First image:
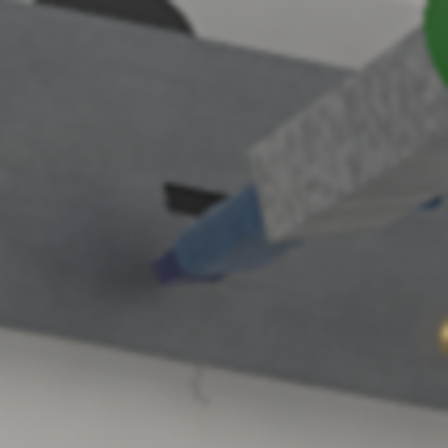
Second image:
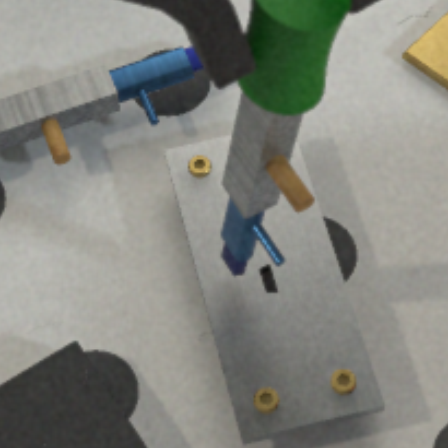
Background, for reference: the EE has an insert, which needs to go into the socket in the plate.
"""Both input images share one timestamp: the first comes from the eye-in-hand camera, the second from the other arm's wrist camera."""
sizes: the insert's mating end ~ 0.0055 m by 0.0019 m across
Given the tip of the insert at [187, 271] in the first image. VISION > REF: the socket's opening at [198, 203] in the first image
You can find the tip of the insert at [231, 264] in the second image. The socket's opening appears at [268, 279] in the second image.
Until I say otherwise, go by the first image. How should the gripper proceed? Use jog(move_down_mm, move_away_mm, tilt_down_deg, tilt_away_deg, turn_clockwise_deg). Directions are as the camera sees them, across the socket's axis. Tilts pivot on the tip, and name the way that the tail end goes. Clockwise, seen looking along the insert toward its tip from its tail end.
jog(-4.6, 4.1, 8, -4, 17)
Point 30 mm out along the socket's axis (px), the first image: [361, 155]
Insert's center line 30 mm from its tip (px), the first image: [361, 158]
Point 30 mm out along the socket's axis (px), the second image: [266, 192]
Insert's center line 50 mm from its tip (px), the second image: [275, 89]
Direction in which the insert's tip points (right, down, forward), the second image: [-0.07, 0.53, 0.85]
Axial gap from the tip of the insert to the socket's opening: 0.0052 m
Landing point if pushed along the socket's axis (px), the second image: [232, 277]
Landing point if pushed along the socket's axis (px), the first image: [164, 276]
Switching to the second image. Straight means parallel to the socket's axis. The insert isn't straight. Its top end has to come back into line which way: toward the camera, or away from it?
toward
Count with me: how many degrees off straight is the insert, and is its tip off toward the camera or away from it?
2 degrees, toward the camera.
